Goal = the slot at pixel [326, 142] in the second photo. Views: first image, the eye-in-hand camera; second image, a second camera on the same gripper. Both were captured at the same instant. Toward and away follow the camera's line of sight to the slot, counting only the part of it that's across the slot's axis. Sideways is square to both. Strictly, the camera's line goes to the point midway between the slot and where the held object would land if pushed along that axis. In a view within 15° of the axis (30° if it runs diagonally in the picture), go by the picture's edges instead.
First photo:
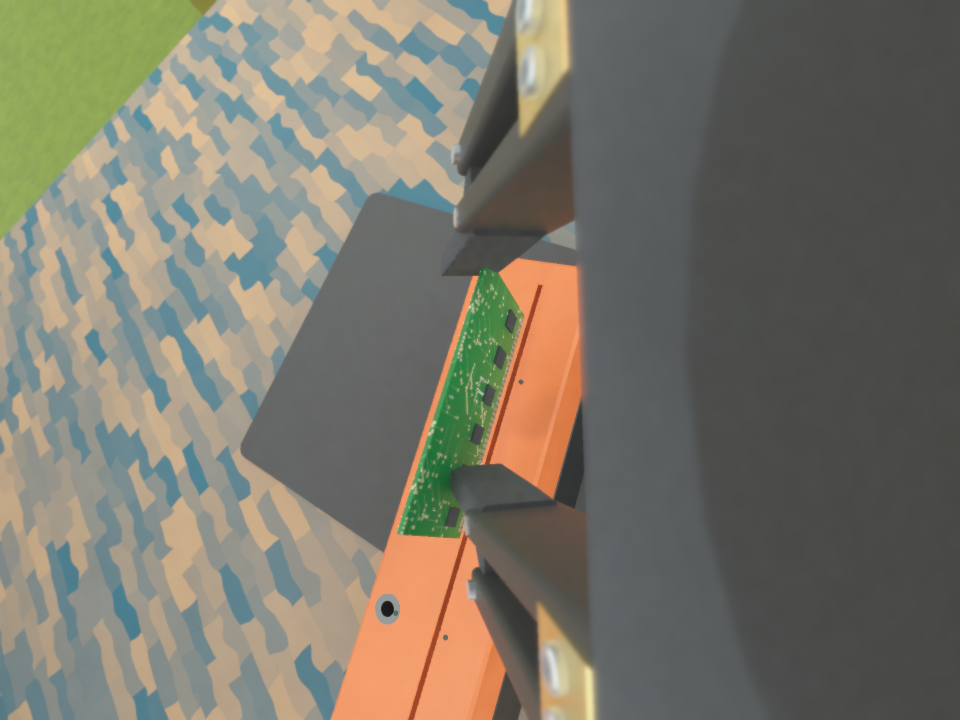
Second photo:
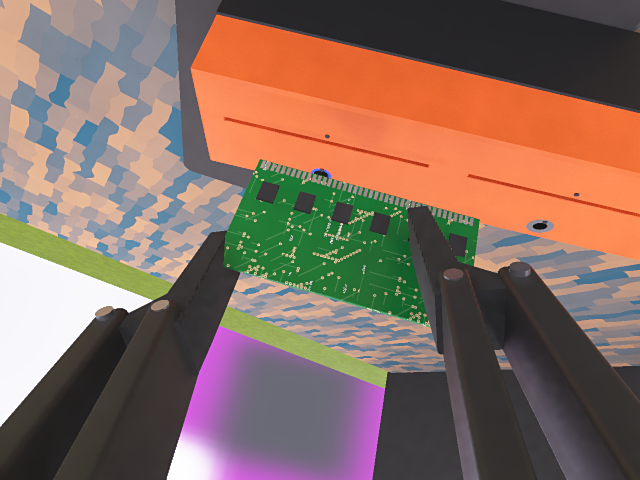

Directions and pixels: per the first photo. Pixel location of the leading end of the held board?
(492, 421)
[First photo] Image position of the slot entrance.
(511, 379)
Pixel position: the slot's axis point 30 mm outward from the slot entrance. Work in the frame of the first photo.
(486, 360)
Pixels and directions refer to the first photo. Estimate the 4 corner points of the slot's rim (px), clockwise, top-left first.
(537, 287), (541, 288), (485, 478), (480, 476)
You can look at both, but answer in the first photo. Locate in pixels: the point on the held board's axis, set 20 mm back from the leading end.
(474, 408)
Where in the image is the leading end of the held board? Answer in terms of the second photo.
(367, 189)
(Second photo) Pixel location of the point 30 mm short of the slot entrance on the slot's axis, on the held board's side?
(310, 204)
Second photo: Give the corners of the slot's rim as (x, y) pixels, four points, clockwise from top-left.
(227, 118), (425, 164), (423, 167), (228, 121)
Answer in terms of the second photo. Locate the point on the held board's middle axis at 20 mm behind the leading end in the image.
(355, 233)
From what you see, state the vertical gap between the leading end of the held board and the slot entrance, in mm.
21
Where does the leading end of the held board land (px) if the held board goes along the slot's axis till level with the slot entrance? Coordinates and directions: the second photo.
(376, 145)
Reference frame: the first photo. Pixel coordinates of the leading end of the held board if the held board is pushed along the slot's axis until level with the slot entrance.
(510, 429)
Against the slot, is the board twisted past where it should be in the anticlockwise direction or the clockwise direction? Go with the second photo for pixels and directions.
anticlockwise
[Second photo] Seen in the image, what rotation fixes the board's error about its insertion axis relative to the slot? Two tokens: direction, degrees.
clockwise 2
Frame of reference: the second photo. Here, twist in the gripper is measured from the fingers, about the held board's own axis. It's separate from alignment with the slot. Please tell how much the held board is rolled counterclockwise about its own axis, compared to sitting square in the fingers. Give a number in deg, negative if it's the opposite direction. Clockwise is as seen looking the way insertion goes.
-13
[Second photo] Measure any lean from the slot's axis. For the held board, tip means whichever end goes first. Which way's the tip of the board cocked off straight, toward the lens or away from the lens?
Away
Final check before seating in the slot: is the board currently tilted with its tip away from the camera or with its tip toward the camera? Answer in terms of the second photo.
It is tilted with its tip 2° away from the camera.
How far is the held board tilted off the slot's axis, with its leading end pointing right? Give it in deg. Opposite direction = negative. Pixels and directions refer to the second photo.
4
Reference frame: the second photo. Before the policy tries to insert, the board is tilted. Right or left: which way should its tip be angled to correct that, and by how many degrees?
Left, 4 degrees
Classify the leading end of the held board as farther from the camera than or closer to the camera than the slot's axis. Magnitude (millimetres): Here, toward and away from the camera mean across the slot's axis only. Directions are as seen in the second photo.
5 mm closer
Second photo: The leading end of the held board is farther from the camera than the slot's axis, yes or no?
no
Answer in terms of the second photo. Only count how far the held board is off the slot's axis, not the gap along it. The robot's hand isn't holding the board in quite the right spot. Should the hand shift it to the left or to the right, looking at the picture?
It should shift it to the left.
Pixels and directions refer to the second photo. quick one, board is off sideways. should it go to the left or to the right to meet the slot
to the left
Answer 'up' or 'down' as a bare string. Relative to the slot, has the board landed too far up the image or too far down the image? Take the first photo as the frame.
down
